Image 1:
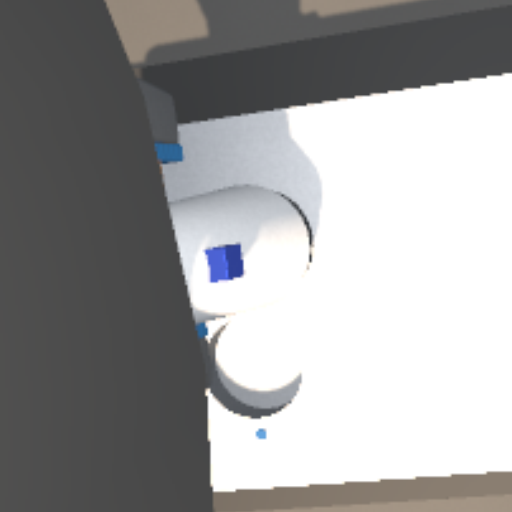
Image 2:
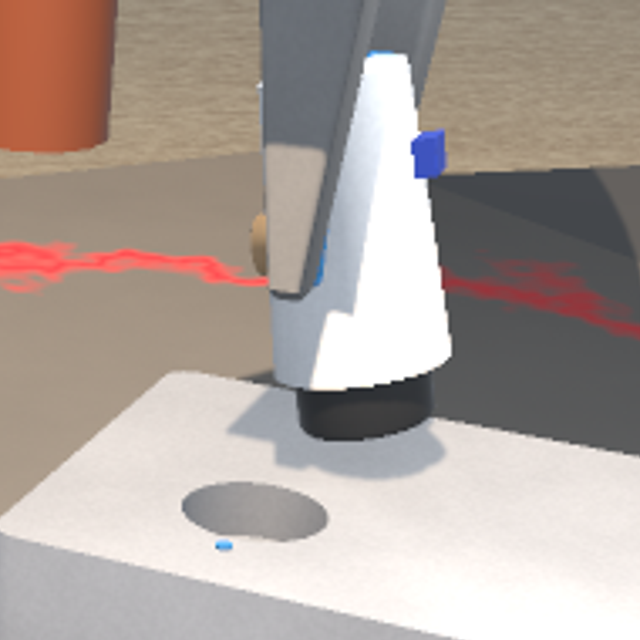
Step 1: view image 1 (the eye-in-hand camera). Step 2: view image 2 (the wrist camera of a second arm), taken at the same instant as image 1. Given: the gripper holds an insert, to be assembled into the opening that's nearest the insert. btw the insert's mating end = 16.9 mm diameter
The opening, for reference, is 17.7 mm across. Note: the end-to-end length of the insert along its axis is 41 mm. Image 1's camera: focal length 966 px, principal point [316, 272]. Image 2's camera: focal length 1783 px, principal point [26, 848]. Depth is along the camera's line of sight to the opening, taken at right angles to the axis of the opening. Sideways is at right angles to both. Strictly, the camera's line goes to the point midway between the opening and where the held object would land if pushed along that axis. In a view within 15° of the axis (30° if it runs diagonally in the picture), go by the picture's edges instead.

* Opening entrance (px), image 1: [252, 367]
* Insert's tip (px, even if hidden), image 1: [268, 241]
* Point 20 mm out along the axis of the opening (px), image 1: [218, 394]
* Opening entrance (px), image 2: [254, 511]
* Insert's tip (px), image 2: [367, 419]
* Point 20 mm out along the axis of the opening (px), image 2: [275, 347]
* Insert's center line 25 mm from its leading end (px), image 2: [346, 216]
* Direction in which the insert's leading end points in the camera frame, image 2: [0.19, 0.85, 0.49]
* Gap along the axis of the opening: 6 mm
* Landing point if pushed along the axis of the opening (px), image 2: [360, 463]
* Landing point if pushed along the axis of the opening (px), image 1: [276, 239]
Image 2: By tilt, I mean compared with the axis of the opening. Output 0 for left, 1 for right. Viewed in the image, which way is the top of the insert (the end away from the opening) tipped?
0
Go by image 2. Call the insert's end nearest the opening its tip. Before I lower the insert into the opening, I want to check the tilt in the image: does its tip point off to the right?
Yes
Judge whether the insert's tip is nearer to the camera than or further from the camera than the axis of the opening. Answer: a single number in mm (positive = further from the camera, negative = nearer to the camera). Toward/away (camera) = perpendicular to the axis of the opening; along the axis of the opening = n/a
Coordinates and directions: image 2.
19
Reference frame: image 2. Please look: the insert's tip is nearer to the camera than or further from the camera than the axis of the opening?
Further
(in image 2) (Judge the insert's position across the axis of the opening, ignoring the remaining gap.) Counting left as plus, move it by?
12 mm
